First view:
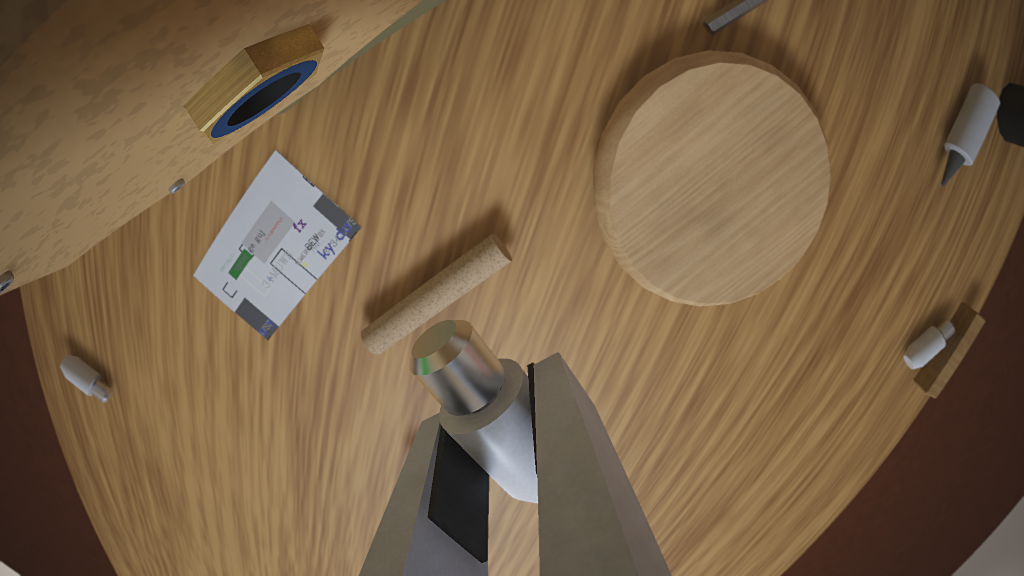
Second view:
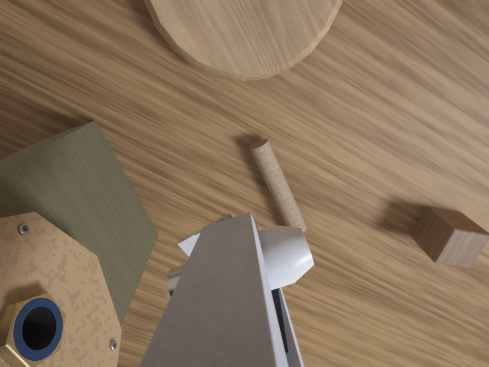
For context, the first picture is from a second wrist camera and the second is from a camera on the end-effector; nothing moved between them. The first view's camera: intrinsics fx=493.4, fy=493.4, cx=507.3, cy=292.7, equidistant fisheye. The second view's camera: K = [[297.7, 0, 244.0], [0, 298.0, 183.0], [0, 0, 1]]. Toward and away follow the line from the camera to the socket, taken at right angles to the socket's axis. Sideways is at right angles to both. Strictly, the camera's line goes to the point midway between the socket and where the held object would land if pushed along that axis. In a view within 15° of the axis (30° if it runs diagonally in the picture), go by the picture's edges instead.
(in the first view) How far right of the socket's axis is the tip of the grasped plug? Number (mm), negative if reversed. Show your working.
Tip at [433, 338], socket at [263, 99]
Gap along the axis ≈ 45.8 mm
Pushed straight in, it lands at [264, 98]
Its miss has a component of 0.6 px right
Scale that way ≈ 6.88 px/mm
Offset = 0.6 / 6.88 = 0.1 mm
So: 0.1
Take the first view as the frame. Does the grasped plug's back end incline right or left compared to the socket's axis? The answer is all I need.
Right
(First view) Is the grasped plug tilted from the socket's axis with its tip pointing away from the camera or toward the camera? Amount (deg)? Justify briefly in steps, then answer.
Tip at [433, 338]
30 mm back along its center line: [524, 446]
If it were straight, that would be at [524, 454]
The difference has a component of 5.3 px away from the camera
At about 3.2 px/mm, that's 5.3 / 3.2 = 1.7 mm
Its back end leans asin(1.7 / 30) = 3° that way, so its tip points toward the camera
So: 3° toward
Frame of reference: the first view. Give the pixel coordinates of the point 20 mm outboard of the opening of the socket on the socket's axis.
[337, 208]
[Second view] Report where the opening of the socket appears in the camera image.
[40, 327]
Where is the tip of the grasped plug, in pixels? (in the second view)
[171, 290]
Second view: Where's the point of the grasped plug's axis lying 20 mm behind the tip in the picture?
[233, 270]
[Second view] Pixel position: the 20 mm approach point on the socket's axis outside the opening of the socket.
[95, 312]
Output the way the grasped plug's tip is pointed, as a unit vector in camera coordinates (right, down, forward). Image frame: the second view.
[-0.94, 0.33, 0.06]
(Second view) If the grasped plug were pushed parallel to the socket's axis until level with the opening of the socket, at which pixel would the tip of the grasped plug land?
[40, 327]
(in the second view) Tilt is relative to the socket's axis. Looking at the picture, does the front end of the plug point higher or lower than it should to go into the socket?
lower
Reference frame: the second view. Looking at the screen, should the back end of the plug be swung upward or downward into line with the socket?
downward
